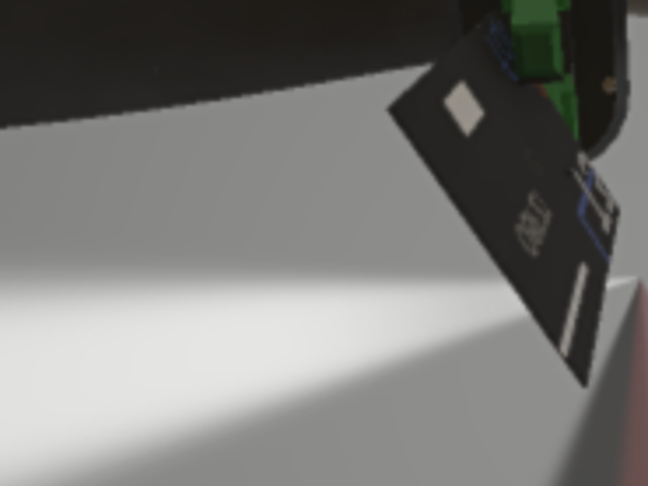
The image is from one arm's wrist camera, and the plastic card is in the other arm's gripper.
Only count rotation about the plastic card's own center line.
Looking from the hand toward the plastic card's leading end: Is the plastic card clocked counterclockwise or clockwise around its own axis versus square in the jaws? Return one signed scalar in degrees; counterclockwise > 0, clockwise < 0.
-28

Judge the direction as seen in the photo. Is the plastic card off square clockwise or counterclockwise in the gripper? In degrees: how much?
counterclockwise, 28 degrees
